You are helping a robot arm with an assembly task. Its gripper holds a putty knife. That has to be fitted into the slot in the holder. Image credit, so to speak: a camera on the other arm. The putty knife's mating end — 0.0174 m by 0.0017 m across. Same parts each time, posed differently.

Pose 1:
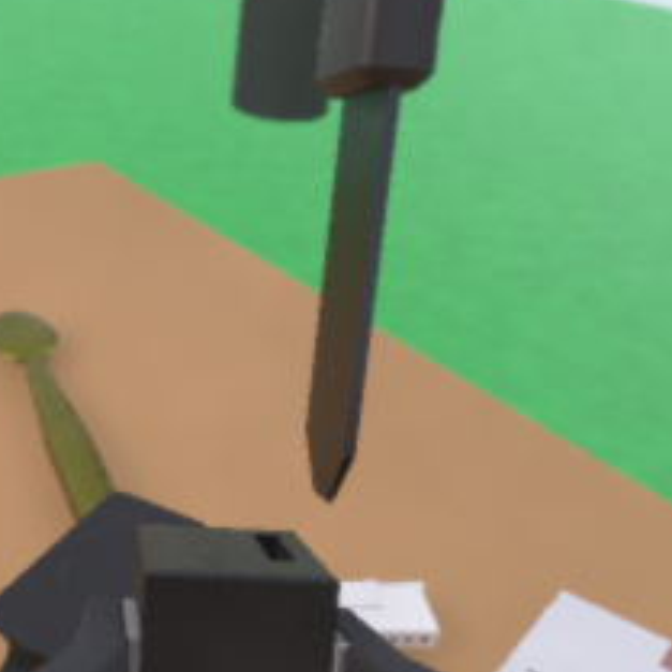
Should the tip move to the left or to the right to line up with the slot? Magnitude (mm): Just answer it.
7 mm left

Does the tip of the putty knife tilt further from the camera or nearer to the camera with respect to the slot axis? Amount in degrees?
5.4° further

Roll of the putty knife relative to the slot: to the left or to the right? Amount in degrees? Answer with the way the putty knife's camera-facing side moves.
6.6° right

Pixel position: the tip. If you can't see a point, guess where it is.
(322, 496)

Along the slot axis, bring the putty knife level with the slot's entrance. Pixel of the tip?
(315, 572)

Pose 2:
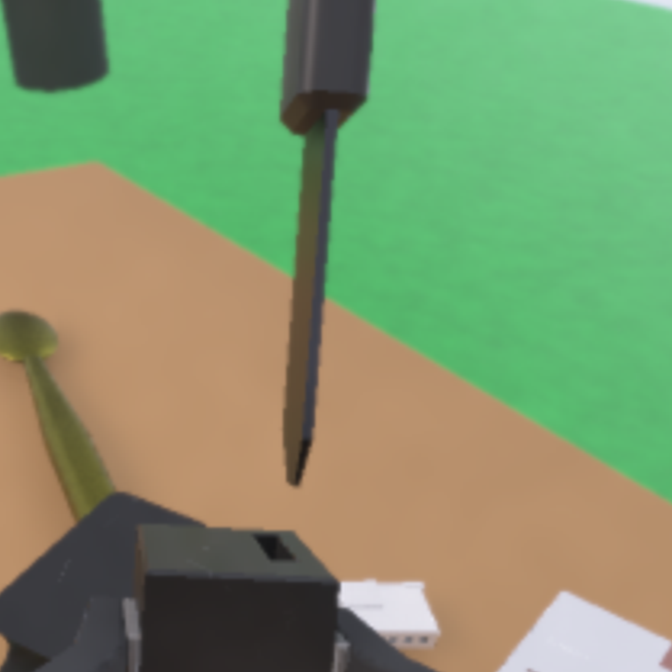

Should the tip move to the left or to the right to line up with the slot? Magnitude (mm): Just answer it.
2 mm left

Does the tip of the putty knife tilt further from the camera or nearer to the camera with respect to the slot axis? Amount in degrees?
2.2° nearer

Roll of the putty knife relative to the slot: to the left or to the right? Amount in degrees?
0.4° left

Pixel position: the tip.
(293, 485)

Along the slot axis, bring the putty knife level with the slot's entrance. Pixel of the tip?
(287, 552)

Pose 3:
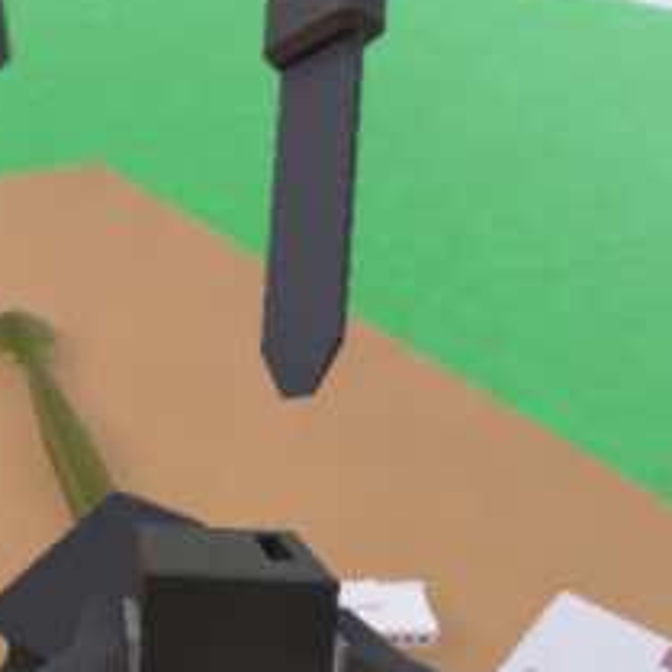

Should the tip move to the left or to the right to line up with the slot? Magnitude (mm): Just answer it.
2 mm left

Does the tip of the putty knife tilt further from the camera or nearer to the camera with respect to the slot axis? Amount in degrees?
13.9° nearer

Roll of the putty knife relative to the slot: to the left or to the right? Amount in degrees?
30.8° right

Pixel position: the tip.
(297, 397)

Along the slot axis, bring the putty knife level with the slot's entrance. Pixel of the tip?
(284, 553)
